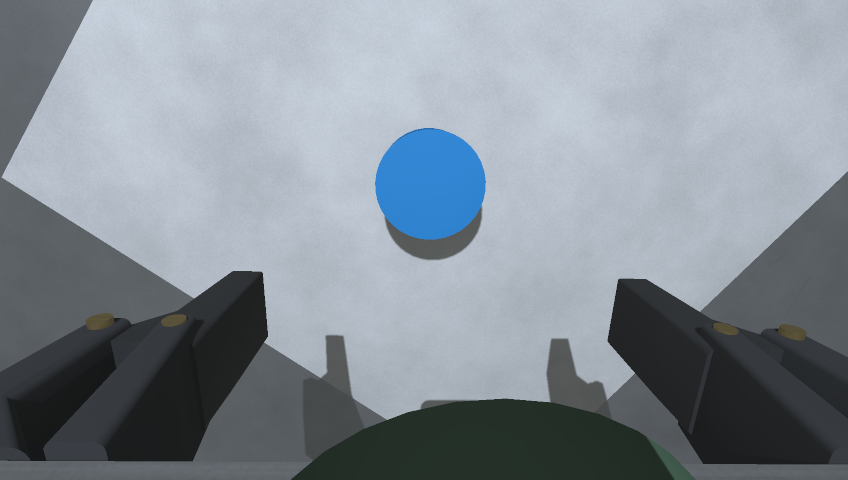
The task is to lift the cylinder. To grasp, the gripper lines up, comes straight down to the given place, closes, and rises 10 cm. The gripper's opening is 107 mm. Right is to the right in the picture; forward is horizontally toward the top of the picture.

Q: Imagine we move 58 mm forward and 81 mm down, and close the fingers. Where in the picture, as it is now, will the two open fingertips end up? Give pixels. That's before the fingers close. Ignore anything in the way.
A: (312, 110) and (545, 118)

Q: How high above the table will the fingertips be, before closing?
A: 10 mm

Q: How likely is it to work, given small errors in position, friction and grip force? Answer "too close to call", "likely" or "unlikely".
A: unlikely
